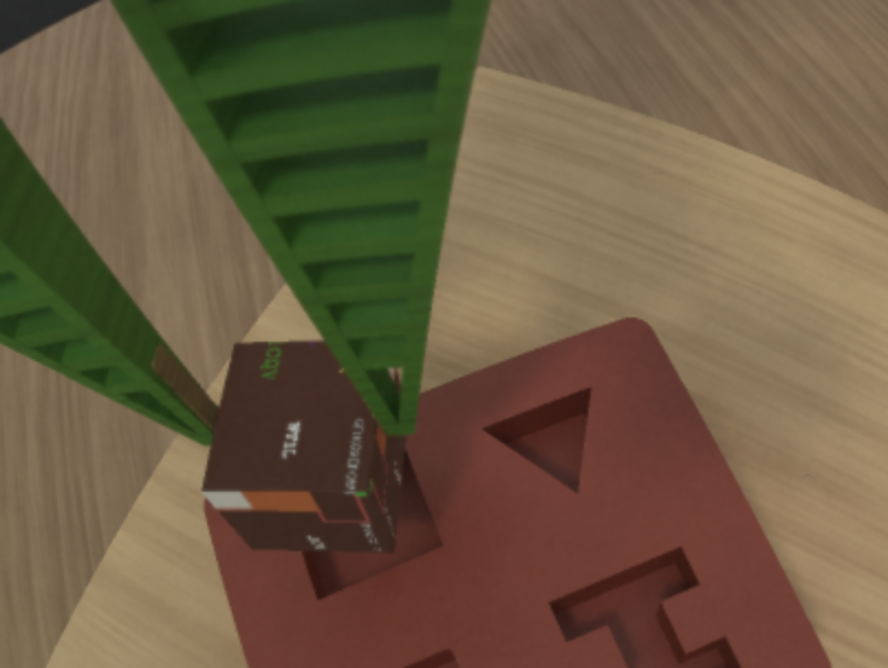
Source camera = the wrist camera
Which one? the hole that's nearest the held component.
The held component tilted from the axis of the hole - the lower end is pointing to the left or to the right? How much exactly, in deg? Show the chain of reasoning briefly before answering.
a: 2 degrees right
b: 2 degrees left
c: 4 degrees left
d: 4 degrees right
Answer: Lower end at (330, 483)
20 mm back along its center line: (307, 436)
If it were straight, that would be at (300, 438)
The difference has a component of 7.1 px to the right
At about 5.13 px/mm, that's 7.1 / 5.13 = 1.4 mm
Its upper end leans asin(1.4 / 20) = 4° that way, so its lower end points to the left
=> c
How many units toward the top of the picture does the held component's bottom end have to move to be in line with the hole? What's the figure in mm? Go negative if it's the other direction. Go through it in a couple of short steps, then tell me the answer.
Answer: Lower end at (330, 483), hole at (358, 513)
Gap along the axis ≈ 20.6 mm
Pushed straight in, it lands at (356, 519)
Its miss has a component of 5.6 px toward the bottom of the picture
Scale that way ≈ 4.18 px/mm
Offset = 5.6 / 4.18 = 1.3 mm
=> +1.3
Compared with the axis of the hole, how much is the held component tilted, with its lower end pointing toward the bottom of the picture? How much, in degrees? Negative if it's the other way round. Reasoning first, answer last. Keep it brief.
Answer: Lower end at (330, 483)
20 mm back along its center line: (307, 436)
If it were straight, that would be at (300, 438)
The difference has a component of 2.0 px toward the top of the picture
At about 5.06 px/mm, that's 2.0 / 5.06 = 0.4 mm
Its upper end leans asin(0.4 / 20) = 1° that way, so its lower end points toward the bottom of the picture
=> +1
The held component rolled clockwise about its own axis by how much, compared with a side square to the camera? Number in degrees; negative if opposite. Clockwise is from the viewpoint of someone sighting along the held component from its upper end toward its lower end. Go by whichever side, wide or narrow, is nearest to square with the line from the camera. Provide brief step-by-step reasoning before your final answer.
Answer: Across its lower end, its midline runs from (263, 482) to (401, 484)
Square to the camera, that would run from (267, 518) to (394, 449)
So it's rolled about 32° clockwise
=> +32
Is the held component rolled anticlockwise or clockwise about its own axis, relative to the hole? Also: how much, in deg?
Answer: Clockwise, 25 degrees
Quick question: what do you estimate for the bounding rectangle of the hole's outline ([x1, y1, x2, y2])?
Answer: [280, 432, 443, 600]
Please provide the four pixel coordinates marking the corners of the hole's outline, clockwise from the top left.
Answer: (280, 484), (399, 432), (443, 545), (317, 600)
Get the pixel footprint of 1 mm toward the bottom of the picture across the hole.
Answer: 4.2
